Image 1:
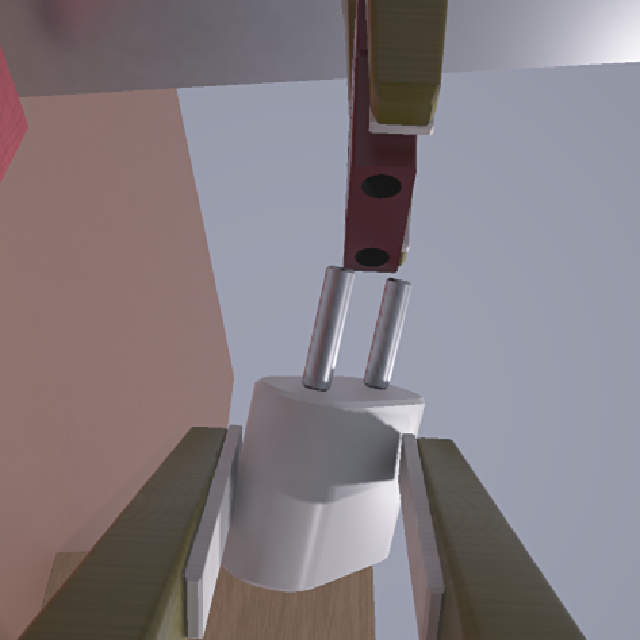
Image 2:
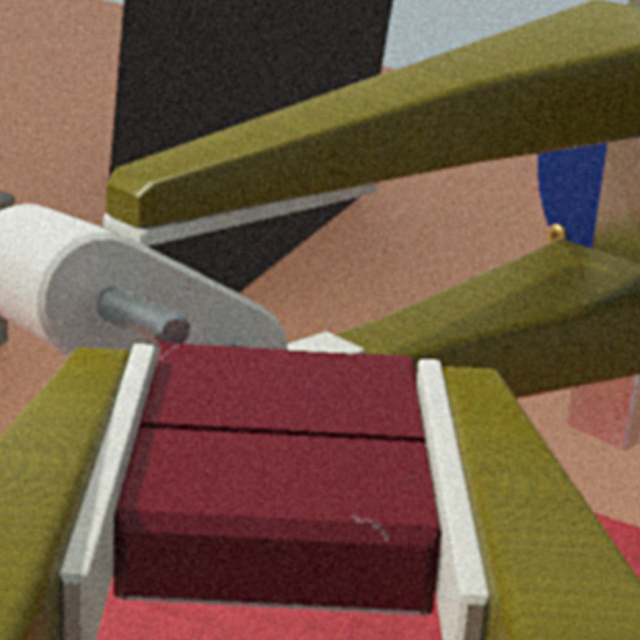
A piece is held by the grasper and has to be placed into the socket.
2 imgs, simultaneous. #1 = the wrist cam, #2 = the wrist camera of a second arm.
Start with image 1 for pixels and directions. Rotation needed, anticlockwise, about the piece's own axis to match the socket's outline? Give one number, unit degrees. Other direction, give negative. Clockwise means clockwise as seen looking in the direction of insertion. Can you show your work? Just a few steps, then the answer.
Across its tip, its midline runs from (361, 271) to (384, 276)
Matched to the socket, that would run from (359, 271) to (385, 276)
So it's rolled about 29° anticlockwise
=> -29

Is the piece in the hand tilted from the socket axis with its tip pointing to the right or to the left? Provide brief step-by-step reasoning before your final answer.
Tip at (372, 273)
30 mm back along its center line: (331, 457)
If it were straight, that would be at (367, 456)
The difference has a component of 38.4 px to the left
At about 6.58 px/mm, that's 38.4 / 6.58 = 5.8 mm
Its back end leans asin(5.8 / 30) = 11° that way, so its tip points to the right
=> right

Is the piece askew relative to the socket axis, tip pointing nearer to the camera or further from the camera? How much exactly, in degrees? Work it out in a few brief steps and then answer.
If it were straight, the piece would be seen about 59° from end-on
It's seen about 90° from end-on
Its back end leans 90 - 59 = 31° further from the camera, so its tip points nearer to the camera
=> 31° nearer

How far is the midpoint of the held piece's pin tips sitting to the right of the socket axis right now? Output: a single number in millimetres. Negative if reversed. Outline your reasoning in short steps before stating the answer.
Tip at (372, 273), socket at (376, 224)
Gap along the axis ≈ 5.5 mm
Pushed straight in, it lands at (373, 243)
Its miss has a component of 2.3 px to the left
Scale that way ≈ 6.46 px/mm
Offset = 2.3 / 6.46 = 0.4 mm
=> -0.4

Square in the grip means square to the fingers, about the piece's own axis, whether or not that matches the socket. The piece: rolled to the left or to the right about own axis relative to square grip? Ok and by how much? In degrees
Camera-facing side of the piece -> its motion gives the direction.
32° left

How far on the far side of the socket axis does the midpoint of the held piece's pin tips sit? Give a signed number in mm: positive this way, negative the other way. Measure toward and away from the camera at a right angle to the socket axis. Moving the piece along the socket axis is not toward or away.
5.4

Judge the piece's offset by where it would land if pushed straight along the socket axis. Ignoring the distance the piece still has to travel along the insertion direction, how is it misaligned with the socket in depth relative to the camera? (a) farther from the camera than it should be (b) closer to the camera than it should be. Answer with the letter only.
a
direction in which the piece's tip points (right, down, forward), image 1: [0.21, -0.96, -0.17]
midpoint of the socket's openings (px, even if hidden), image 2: (285, 386)
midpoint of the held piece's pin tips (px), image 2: (240, 364)
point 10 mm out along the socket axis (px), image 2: (287, 350)
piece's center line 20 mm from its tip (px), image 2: (167, 329)
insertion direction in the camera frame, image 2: [-0.01, 0.37, -0.93]
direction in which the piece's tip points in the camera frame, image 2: [0.51, 0.19, -0.84]
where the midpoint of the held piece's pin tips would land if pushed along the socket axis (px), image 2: (237, 384)

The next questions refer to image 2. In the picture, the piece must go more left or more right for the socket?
More right

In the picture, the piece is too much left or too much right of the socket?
Too much left

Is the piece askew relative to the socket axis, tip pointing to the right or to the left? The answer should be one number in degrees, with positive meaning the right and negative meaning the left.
30

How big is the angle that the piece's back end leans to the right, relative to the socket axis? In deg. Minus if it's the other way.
-30

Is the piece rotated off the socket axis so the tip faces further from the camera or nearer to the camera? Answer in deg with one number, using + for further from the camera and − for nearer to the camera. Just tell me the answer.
-12

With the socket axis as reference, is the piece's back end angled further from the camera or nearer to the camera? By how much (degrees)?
12° further
